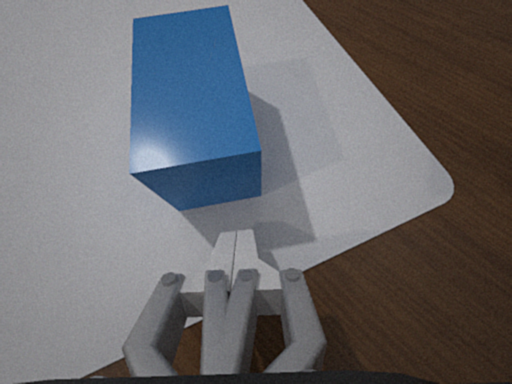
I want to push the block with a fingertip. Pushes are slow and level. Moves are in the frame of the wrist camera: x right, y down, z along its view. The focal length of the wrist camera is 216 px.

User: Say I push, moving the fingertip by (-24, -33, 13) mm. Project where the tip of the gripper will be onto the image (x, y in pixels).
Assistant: (194, 172)

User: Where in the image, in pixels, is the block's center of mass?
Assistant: (202, 114)

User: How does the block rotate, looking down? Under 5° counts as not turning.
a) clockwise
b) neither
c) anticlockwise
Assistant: a
